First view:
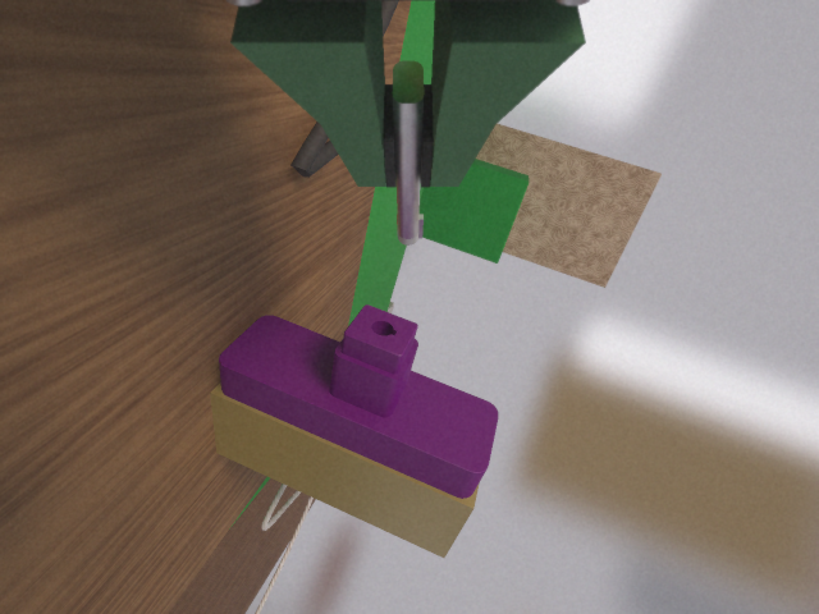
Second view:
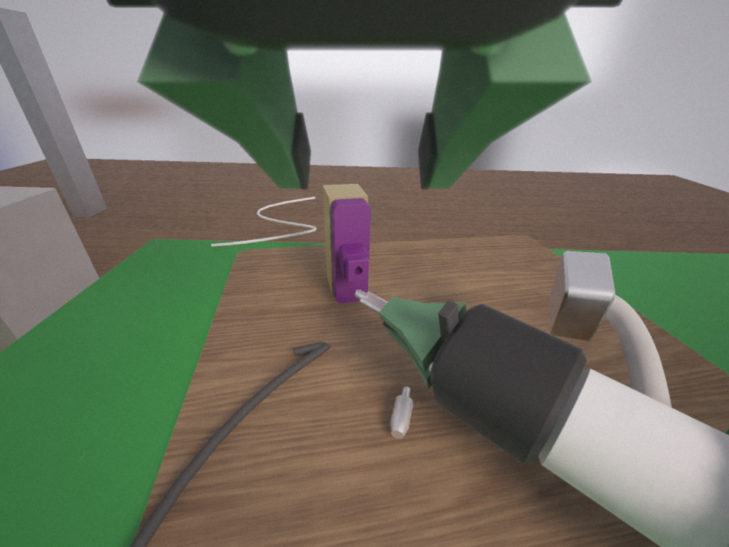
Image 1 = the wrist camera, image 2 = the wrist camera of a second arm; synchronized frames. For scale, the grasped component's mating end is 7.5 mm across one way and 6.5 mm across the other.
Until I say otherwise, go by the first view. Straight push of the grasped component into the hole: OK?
No. Swing the grasped component's rear end 7° right and 32° to the far side, pivoting on its tip. Twist it 22° clockwise, as seen from its rear end. Shift the grasped component 1.4 mm left and 7.8 mm to the near side. Then push it straight in.
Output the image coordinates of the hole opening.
[382, 328]
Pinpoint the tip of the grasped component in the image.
[408, 236]
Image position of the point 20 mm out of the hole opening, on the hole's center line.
[393, 279]
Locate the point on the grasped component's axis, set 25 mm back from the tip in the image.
[408, 184]
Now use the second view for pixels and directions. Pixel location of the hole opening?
[358, 271]
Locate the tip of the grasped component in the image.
[357, 293]
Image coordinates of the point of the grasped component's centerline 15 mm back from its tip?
[372, 301]
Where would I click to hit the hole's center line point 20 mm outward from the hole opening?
[364, 283]
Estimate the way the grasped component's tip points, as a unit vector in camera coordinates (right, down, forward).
[-0.73, -0.37, 0.57]
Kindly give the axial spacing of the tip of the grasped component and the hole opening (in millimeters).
31.3
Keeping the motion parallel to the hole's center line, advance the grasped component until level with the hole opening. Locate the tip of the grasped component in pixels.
[349, 272]
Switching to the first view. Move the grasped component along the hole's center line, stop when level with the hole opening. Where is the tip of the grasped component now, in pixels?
[389, 314]
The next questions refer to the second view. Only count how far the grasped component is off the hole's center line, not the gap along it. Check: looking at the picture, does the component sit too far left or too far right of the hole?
Too far left
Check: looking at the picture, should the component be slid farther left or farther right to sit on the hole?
Farther right
